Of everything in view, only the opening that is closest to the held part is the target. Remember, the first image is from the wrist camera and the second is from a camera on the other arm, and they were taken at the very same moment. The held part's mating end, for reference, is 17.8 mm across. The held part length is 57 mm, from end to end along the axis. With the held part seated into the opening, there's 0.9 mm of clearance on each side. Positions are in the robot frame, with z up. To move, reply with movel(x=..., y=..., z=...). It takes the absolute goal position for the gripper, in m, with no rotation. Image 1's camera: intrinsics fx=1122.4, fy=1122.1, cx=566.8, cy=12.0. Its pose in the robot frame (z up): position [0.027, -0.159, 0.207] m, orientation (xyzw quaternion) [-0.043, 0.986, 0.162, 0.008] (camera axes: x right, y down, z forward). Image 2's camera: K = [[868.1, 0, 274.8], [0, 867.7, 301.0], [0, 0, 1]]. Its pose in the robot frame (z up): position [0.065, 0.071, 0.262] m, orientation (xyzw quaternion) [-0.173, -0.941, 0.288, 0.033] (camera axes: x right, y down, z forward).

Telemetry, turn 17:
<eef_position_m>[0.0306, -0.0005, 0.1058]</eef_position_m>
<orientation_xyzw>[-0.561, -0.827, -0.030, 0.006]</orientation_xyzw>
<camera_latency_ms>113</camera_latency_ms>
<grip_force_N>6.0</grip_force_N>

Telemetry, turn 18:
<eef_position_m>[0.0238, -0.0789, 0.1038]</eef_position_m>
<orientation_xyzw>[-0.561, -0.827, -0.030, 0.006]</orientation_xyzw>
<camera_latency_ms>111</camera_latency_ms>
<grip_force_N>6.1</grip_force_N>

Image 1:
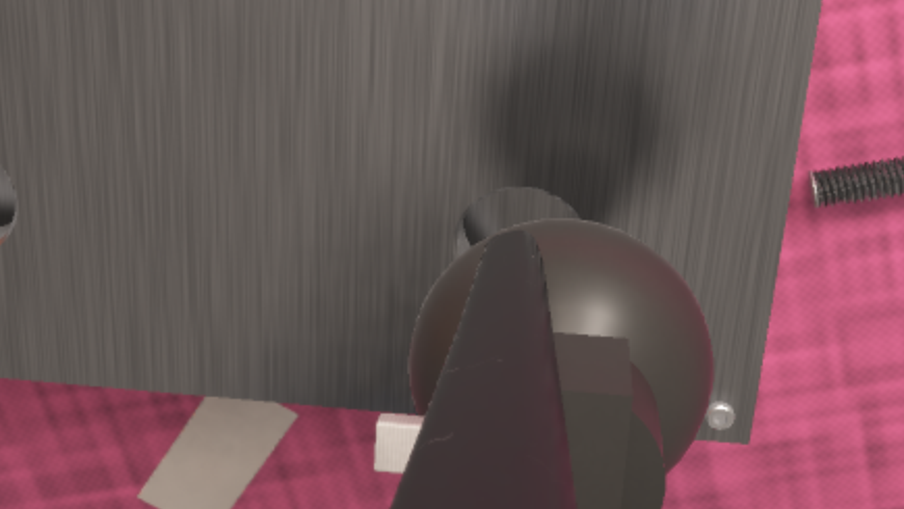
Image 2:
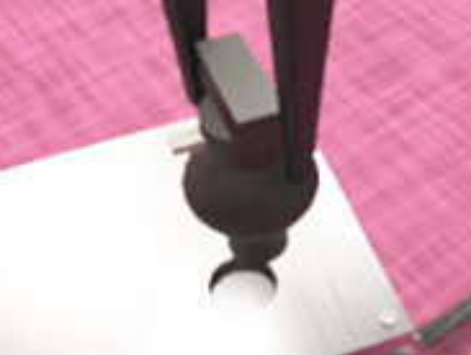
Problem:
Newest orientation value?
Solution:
[-0.561, -0.827, -0.030, 0.006]

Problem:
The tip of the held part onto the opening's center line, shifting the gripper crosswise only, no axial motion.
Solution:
movel(x=0.0306, y=-0.0757, z=0.1038)

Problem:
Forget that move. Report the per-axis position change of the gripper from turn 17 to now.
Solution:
[-0.0068, -0.0784, -0.0020]
